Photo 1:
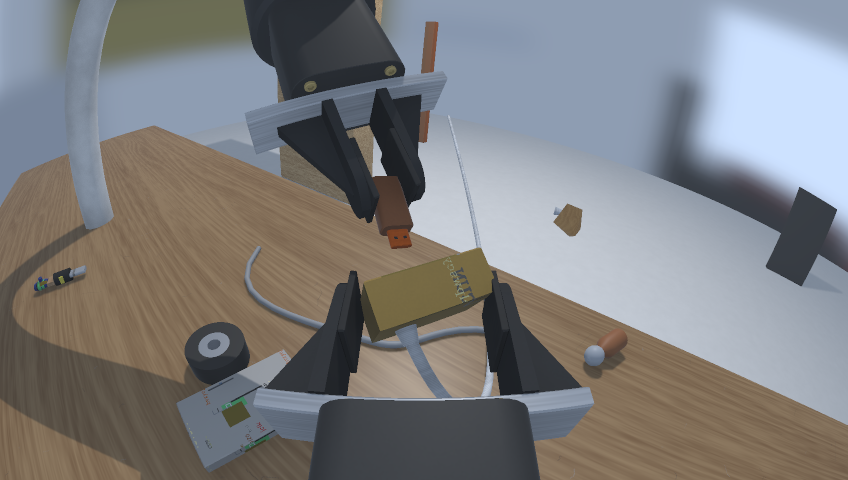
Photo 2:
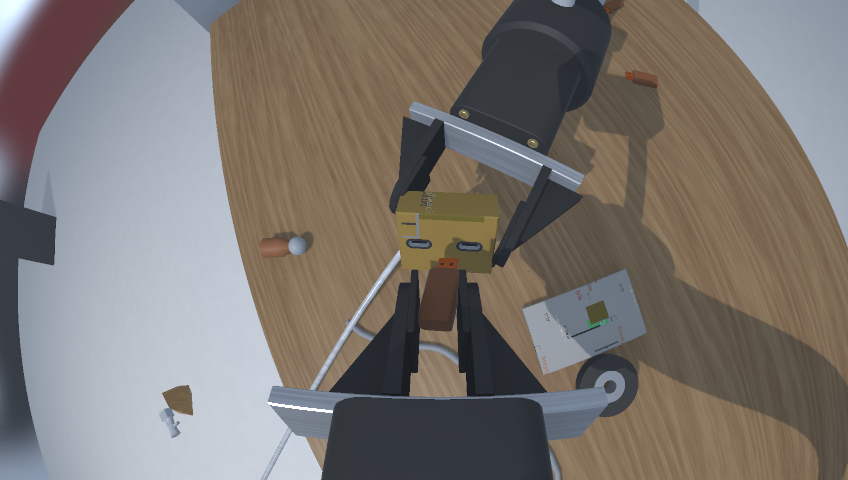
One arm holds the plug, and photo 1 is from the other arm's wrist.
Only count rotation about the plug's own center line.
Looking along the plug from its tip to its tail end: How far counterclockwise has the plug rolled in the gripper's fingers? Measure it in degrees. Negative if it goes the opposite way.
-11.6
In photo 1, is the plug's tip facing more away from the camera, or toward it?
Toward
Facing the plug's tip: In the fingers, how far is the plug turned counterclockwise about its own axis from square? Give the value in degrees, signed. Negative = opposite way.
-11.6
